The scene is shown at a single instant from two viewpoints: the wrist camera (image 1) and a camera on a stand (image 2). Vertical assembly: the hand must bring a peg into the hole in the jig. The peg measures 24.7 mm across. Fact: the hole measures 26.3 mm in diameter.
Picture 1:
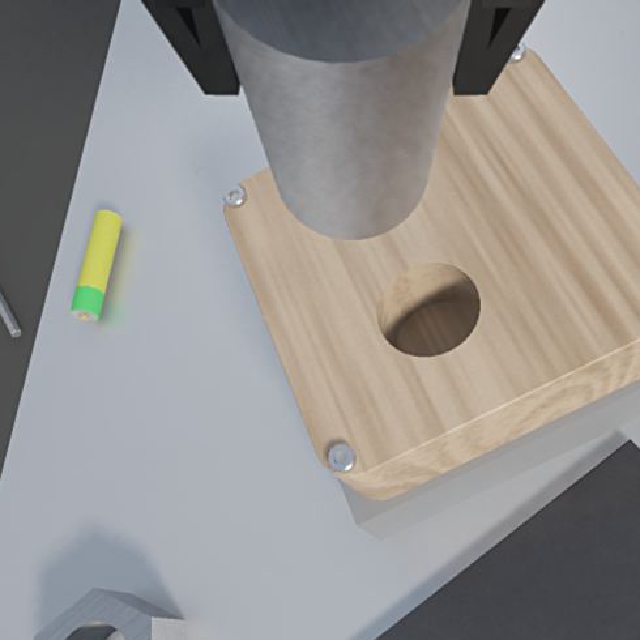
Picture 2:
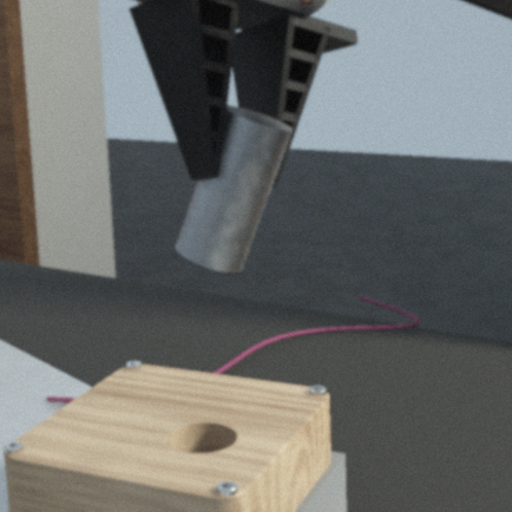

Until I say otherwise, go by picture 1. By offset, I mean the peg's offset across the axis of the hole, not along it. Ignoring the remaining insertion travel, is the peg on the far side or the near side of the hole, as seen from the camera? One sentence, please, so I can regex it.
It is on the near side.

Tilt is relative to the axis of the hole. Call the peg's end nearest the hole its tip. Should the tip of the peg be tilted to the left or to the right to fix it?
The tip should be tilted to the right.

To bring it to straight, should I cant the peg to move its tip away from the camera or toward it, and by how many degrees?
Tip toward the camera, 20°

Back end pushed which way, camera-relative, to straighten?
Away from the camera.
